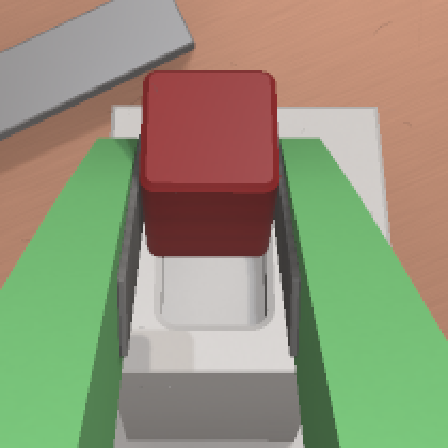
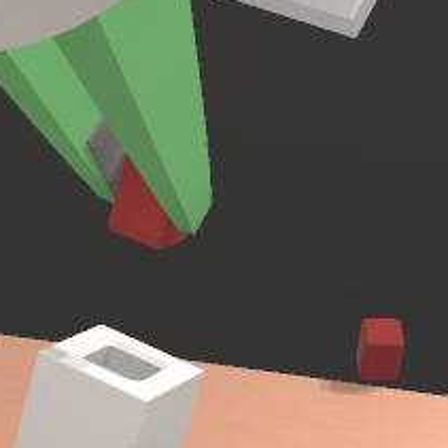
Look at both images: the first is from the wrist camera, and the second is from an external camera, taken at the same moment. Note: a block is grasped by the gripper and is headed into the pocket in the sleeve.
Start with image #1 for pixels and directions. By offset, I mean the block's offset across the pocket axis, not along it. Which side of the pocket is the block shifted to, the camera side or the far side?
The camera side, 3.3 mm.
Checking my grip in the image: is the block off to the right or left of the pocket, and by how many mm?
Left, 1.2 mm
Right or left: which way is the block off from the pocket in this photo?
It's off to the left.
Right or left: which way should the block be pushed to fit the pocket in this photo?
It should be pushed to the right.
